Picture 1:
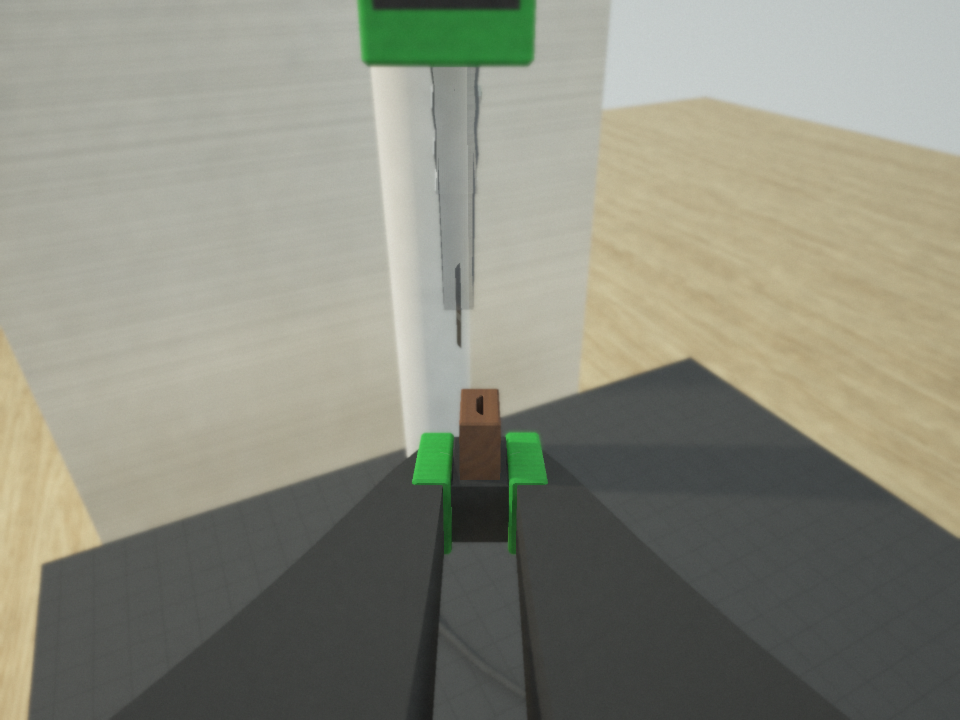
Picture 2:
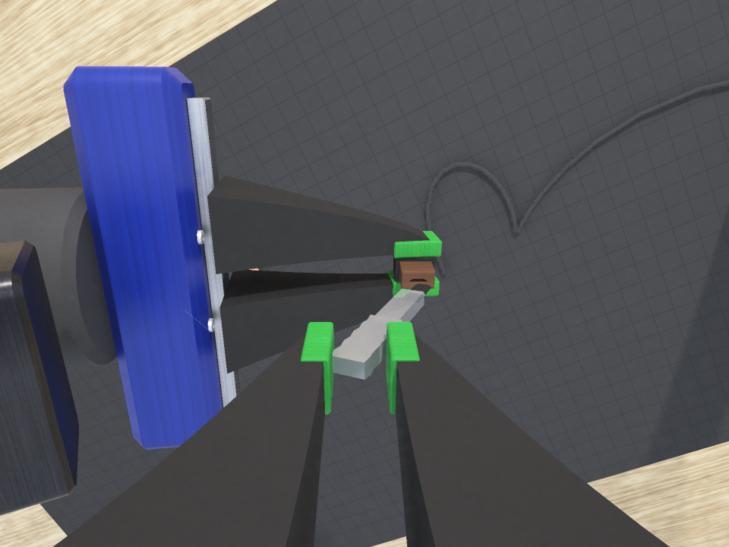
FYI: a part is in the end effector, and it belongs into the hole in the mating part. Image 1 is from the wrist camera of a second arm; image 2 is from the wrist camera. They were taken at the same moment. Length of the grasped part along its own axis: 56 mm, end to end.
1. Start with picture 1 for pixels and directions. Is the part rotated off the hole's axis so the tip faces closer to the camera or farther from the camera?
farther

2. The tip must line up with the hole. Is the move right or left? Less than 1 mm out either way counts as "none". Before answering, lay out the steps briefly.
Tip at x=458, y=335, hole at x=479, y=404
Gap along the axis ≈ 12.9 mm
Pushed straight in, it lands at x=459, y=404
Its miss has a component of 20.0 px left
Scale that way ≈ 5.85 px/mm
Offset = 20.0 / 5.85 = 3.4 mm
=> right

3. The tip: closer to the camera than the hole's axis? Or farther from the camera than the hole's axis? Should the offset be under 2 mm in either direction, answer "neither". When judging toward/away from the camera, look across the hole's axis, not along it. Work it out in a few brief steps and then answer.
Picture 1: tip at x=458, y=335, hole at x=479, y=404
Picture 2: tip at x=423, y=285, hole at x=418, y=280
Let g be the gap along the axis, d the offset away from picture 1's camera, and s the offset to the right in picture 1
s ≈ -3.4 mm
In picture 1 it looks 11.2 mm out along the axis: 0.86 g + 0.51 d + 0.01 s = 11.2
In picture 2 it looks 1.2 mm across the axis (right is positive): 0.96 d - 0.29 s = 1.2
Solving: g = 12.9 mm, d = 0.2 mm
=> neither

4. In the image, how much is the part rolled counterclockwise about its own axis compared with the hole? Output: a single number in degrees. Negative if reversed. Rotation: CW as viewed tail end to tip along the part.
3
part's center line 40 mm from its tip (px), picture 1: x=455, y=109
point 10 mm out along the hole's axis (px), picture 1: x=479, y=351
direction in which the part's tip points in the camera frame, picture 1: [-0.02, 0.61, 0.79]
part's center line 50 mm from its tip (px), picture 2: x=358, y=355
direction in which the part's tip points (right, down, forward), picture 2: [0.43, -0.33, 0.84]
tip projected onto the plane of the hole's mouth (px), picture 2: x=419, y=271

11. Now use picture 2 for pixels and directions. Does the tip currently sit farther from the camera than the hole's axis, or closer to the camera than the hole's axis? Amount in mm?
closer, 3.2 mm

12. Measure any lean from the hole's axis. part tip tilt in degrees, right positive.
25

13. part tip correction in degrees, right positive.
-25
